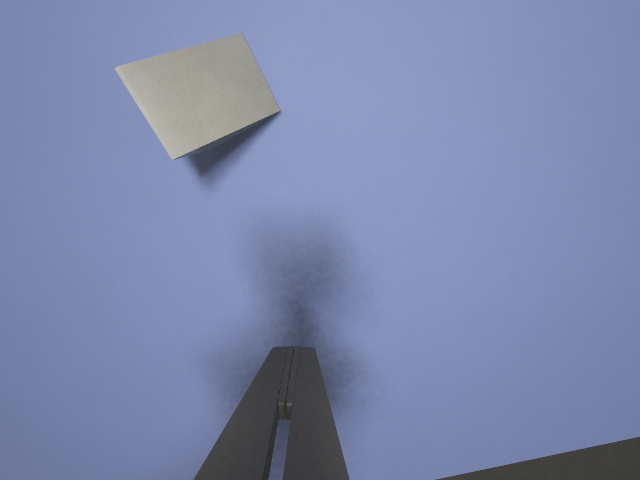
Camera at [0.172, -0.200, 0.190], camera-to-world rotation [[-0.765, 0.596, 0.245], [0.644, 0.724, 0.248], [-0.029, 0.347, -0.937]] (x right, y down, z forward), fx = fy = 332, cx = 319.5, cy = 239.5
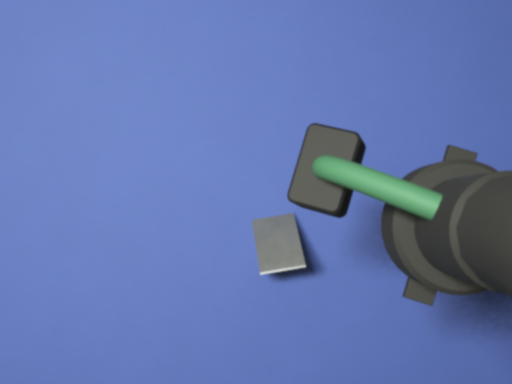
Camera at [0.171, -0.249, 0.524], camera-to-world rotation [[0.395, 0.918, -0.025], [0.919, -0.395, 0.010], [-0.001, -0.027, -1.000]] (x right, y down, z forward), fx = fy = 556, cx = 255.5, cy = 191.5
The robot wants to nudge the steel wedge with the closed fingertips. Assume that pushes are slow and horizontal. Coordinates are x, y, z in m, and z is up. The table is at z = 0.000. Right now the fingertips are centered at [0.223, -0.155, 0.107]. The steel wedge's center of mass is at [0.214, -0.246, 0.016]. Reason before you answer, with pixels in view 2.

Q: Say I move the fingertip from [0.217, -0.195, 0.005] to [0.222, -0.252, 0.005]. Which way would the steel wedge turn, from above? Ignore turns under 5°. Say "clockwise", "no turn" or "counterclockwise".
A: Center of mass: [278, 249]
Path: [329, 229] to [275, 258]
Looking along the push, its line passes 0.007 m left of the center of mass.
Pushing on the left turns it clockwise.
Answer: clockwise
